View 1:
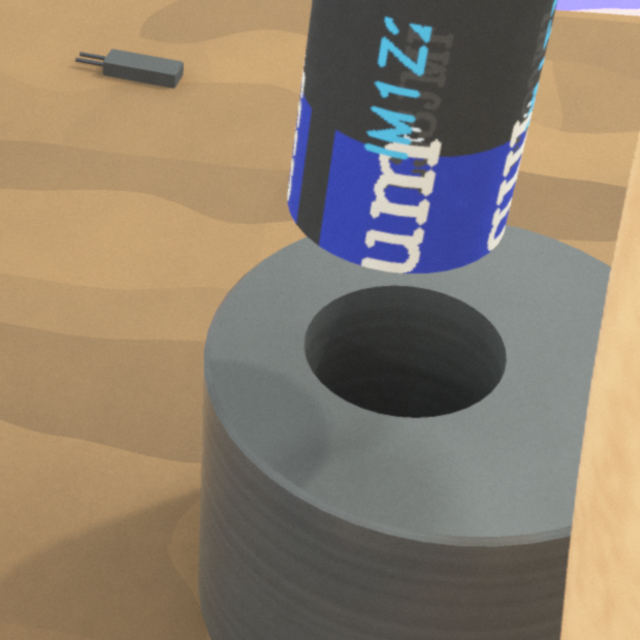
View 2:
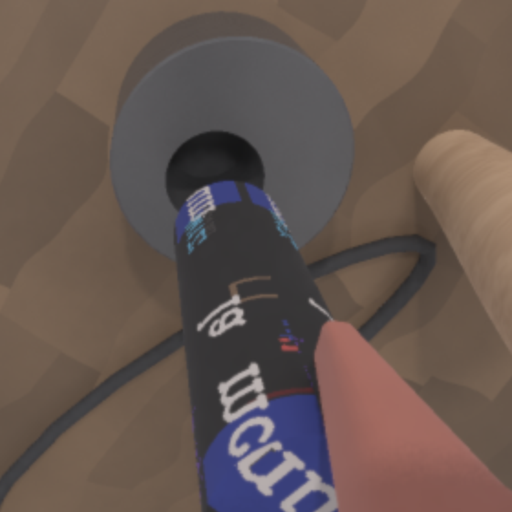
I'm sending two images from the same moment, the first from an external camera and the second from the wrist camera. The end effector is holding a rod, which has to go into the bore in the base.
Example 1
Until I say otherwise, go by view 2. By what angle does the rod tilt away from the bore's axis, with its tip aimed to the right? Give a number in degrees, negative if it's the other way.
-1.2
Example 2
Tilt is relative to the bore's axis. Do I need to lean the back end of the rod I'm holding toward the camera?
No.
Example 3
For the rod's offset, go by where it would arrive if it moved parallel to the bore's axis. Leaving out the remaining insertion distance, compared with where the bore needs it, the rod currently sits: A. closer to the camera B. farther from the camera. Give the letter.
B
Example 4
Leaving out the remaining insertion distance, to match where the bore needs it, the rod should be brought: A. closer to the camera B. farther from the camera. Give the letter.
A
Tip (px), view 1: [396, 206]
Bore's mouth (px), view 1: [404, 348]
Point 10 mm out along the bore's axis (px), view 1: [411, 295]
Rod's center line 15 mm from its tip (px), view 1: [413, 109]
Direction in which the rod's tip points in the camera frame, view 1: [-0.05, 0.75, 0.67]
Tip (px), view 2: [228, 234]
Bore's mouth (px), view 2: [214, 179]
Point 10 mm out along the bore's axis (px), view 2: [217, 191]
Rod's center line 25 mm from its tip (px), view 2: [238, 269]
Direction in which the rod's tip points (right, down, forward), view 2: [0.01, -0.41, 0.91]
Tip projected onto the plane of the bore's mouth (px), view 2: [219, 197]
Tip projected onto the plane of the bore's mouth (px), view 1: [377, 365]
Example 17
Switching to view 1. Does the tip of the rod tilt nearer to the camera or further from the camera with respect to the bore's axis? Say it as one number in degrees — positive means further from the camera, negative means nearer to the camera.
-1.5
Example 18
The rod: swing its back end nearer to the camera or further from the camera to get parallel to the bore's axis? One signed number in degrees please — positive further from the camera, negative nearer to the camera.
-1.5
